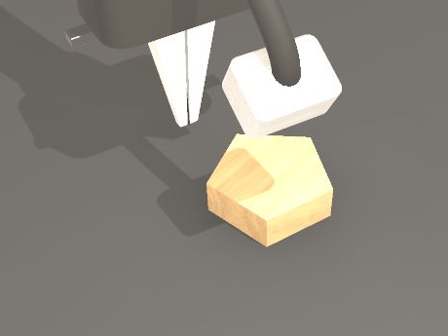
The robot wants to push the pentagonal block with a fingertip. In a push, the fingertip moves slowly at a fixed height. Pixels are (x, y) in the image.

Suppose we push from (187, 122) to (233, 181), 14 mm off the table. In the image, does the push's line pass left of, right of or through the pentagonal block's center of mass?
Left of it

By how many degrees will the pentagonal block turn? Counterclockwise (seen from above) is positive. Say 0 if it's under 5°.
14
